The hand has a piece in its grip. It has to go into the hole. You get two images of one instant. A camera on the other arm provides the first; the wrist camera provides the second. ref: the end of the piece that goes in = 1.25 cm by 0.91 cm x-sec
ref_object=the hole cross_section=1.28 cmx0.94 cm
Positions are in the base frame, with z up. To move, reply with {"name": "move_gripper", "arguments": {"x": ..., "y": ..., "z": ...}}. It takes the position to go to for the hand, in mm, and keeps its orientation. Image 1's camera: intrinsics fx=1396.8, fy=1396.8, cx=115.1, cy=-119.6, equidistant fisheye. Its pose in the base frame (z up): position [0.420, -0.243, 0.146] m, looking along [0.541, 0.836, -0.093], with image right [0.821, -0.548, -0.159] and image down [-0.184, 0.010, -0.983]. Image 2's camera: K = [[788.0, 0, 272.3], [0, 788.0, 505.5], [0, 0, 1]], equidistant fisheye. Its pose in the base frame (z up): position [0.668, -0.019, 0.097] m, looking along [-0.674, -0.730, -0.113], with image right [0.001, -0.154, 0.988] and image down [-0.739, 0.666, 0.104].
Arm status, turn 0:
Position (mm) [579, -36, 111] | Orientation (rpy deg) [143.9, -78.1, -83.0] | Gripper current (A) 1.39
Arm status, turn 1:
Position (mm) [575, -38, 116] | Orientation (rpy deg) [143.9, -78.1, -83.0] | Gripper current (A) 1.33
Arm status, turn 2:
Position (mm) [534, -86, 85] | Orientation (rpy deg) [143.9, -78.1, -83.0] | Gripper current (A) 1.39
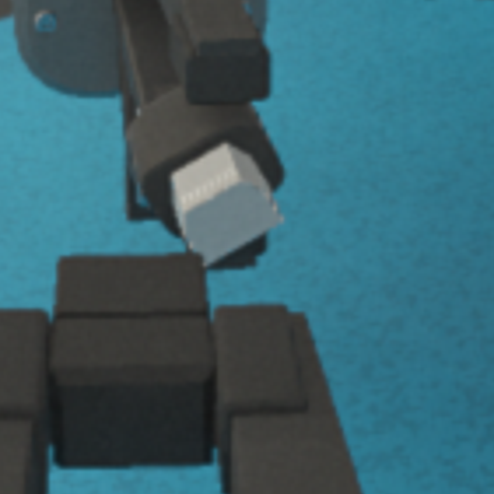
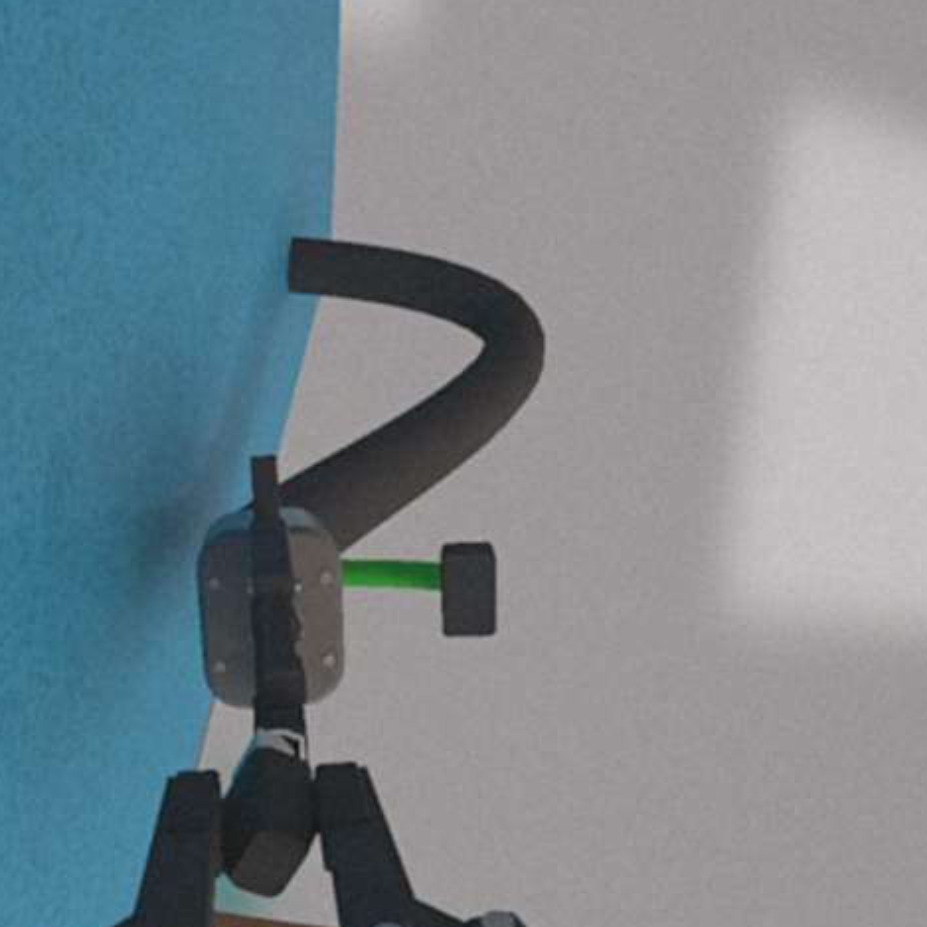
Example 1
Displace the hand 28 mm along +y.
{"name": "move_gripper", "arguments": {"x": 534, "y": -58, "z": 85}}
